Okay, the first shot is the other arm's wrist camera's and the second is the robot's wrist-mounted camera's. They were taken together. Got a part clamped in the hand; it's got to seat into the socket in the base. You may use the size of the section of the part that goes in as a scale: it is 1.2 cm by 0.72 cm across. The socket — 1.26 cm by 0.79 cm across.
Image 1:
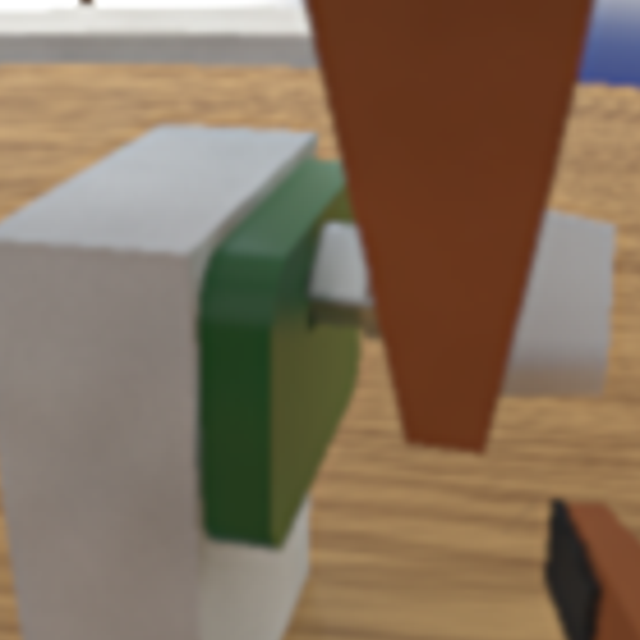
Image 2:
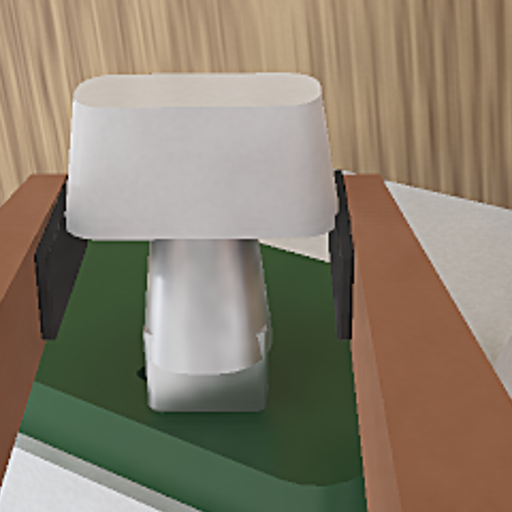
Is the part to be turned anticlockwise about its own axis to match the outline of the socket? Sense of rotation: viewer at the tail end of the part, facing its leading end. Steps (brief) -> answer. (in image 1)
Across its leading end, its midline runs from [308, 315] to [327, 244]
Matched to the socket, that would run from [307, 295] to [328, 264]
So it's rolled about 29° anticlockwise
Final answer: No
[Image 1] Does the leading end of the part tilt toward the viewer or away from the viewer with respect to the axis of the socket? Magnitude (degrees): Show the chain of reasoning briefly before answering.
If it were straight, the part would be seen about 79° from end-on
It's seen about 79° from end-on
Its tail end leans 79 - 79 = 0°
Final answer: 0°
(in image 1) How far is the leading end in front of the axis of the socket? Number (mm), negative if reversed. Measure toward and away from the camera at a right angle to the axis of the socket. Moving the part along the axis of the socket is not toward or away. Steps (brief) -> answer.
Image 1: leading end at [318, 278], socket at [317, 291]
Image 2: leading end at [210, 389], socket at [202, 373]
Let g be the gap along the axis, d the offset away from image 1's camera, and s the offset downward in image 1
s ≈ -1.4 mm
In image 1 it looks -0.1 mm out along the axis: 0.98 g + 0.19 d = -0.1
In image 2 it looks 0.7 mm across the axis (right is positive): -0.58 d + 0.82 s = 0.7
Solving: g = 0.5 mm, d = -3.2 mm
Final answer: 3.2
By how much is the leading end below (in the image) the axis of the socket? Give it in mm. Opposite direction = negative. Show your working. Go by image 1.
Leading end at [318, 278], socket at [317, 291]
Gap along the axis ≈ 0.6 mm
Pushed straight in, it lands at [313, 278]
Its miss has a component of 12.2 px toward the top of the picture
Scale that way ≈ 8.5 px/mm
Offset = 12.2 / 8.5 = 1.4 mm
Final answer: -1.4
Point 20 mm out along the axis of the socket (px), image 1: [487, 307]
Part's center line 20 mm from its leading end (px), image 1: [491, 295]
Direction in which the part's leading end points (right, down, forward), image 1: [-0.98, -0.11, 0.18]
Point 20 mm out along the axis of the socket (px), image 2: [195, 205]
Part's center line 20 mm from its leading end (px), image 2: [203, 217]
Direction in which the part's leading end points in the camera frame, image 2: [0.01, 0.93, 0.37]
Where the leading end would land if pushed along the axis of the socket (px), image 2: [210, 394]
